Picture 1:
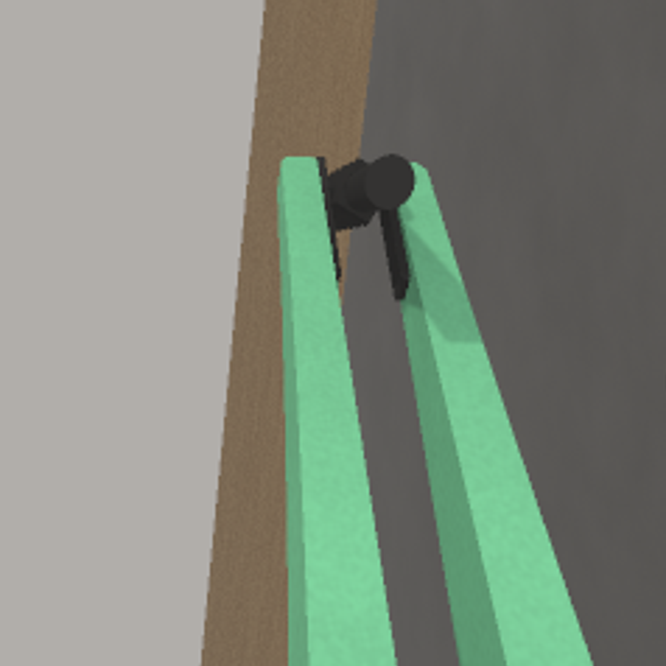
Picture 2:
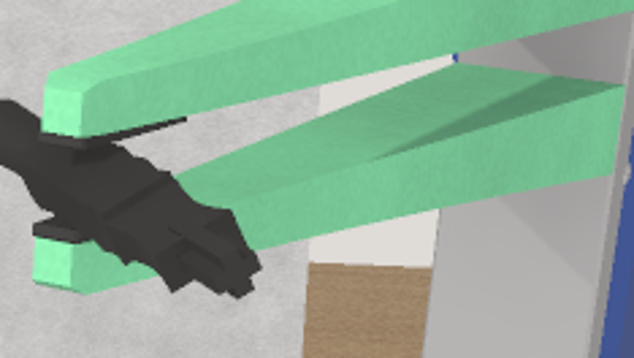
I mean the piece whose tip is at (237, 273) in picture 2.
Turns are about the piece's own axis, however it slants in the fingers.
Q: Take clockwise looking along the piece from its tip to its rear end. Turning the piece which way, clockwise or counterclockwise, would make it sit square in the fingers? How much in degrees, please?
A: 30° clockwise
